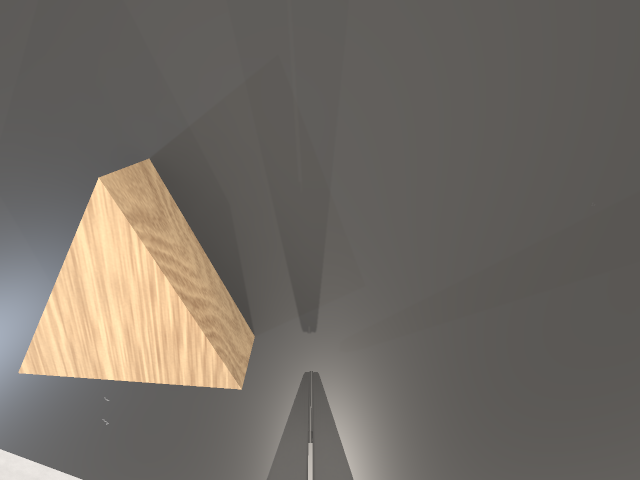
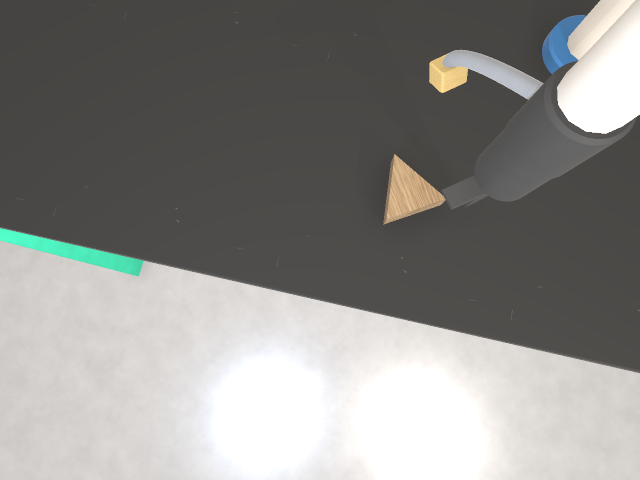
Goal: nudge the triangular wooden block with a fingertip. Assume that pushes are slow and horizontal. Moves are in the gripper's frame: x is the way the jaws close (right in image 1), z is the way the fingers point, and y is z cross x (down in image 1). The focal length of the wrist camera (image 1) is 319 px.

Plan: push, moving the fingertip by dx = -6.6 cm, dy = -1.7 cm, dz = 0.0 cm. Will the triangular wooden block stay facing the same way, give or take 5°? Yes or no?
Yes
